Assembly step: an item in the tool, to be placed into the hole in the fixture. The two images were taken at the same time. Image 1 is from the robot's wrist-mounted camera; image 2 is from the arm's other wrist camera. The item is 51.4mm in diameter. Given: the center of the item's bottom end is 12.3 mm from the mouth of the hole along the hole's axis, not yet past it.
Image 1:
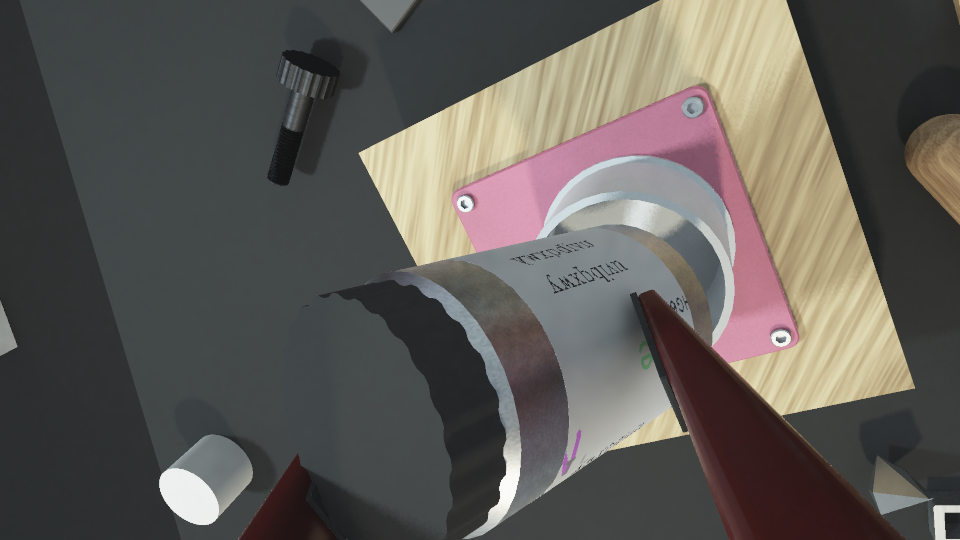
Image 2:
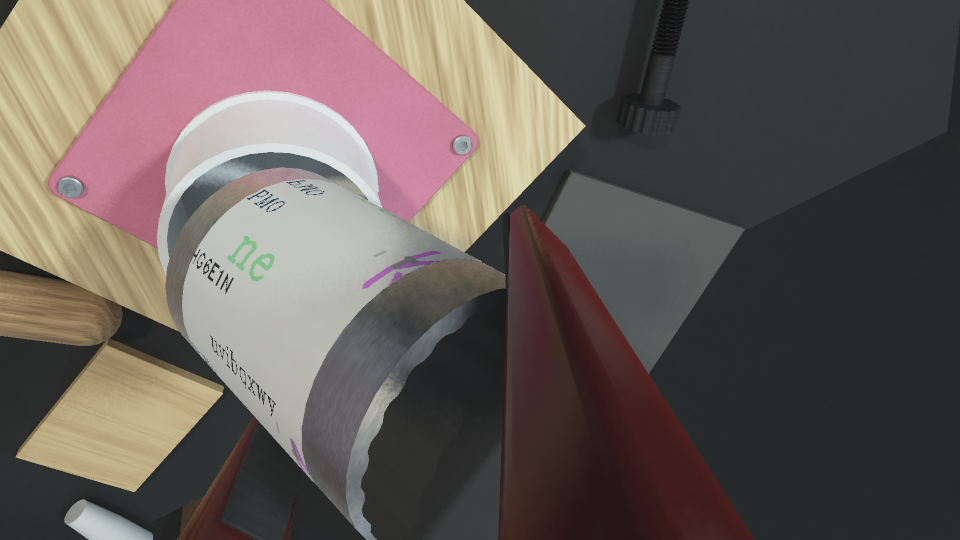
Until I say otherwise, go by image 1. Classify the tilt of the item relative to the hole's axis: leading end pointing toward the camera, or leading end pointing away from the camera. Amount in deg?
Away, 4°

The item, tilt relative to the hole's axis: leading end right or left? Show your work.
Leading end at (623, 318)
50 mm back along its center line: (498, 371)
If it were straight, that would be at (598, 429)
The difference has a component of 112.0 px left
At about 4.88 px/mm, that's 112.0 / 4.88 = 23.0 mm
Its rear end leans asin(23.0 / 50) = 27° that way, so its leading end points right
So: Right

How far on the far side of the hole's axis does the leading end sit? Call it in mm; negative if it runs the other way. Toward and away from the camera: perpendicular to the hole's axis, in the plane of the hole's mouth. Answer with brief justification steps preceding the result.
Image 1: leading end at (623, 318), hole at (624, 290)
Image 2: leading end at (271, 266), hole at (279, 247)
Let g be the gap along the axis, d the offset away from image 1's camera, and s the offset to the right in image 1
s ≈ 1.3 mm
In image 1 it looks 7.3 mm out along the axis: 0.42 g + 0.91 d - 0.01 s = 7.3
In image 2 it looks 4.6 mm out along the axis: 0.5 g - 0.81 d + 0.29 s = 4.6
Solving: g = 12.3 mm, d = 2.4 mm
So: +2.4
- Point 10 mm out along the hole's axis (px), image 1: (620, 305)
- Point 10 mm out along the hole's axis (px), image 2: (279, 267)
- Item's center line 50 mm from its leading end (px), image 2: (392, 360)
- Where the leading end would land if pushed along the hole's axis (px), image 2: (270, 241)
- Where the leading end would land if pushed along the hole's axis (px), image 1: (627, 299)

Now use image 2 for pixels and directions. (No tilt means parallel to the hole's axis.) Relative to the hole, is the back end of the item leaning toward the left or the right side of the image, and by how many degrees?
Toward the right side, 27 degrees

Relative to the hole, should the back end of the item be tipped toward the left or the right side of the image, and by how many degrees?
Toward the left side, 27 degrees
